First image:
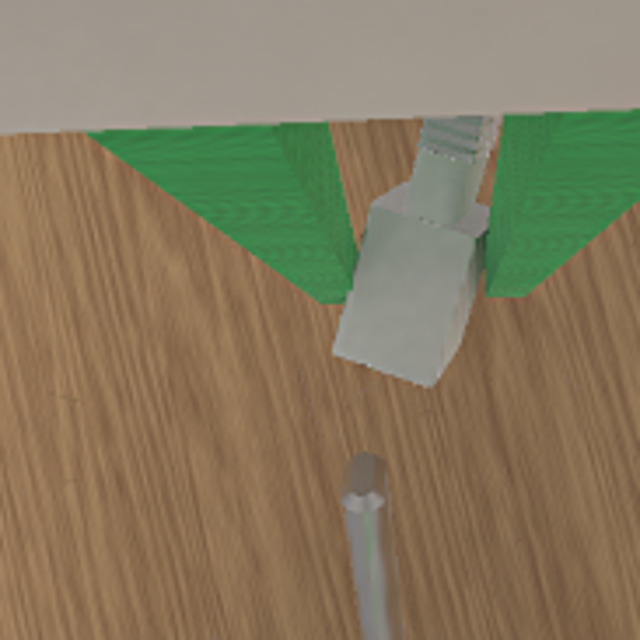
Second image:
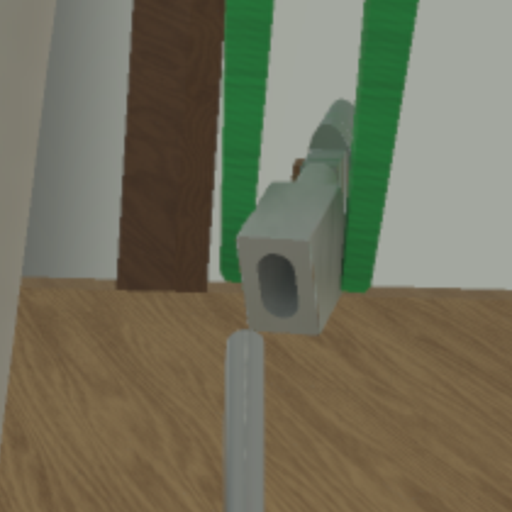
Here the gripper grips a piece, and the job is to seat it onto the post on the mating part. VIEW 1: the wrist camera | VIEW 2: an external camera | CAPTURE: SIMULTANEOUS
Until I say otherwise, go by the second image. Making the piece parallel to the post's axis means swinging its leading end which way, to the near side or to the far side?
far side
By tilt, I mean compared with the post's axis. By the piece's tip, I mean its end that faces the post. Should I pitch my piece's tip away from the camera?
Yes.
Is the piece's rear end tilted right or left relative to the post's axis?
right
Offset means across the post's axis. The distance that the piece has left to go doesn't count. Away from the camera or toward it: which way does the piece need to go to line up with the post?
toward
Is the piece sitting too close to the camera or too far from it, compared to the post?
Too far
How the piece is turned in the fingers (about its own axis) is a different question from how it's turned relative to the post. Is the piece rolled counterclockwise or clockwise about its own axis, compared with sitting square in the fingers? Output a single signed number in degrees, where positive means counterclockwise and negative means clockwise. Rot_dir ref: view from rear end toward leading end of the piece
-13
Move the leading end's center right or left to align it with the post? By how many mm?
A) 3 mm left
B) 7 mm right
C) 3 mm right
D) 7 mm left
D
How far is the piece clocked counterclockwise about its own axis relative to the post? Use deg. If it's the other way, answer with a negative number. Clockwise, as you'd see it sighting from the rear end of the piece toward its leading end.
-15
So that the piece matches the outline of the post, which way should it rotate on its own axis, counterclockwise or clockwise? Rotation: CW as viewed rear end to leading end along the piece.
counterclockwise
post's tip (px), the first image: (363, 473)
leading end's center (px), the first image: (398, 349)
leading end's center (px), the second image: (278, 286)
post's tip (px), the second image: (244, 346)
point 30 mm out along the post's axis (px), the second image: (244, 241)
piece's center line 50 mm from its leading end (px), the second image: (340, 178)
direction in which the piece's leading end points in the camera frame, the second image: [-0.31, 0.51, -0.80]
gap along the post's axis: 22 mm
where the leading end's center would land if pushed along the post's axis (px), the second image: (278, 364)
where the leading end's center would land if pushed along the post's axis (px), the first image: (408, 451)
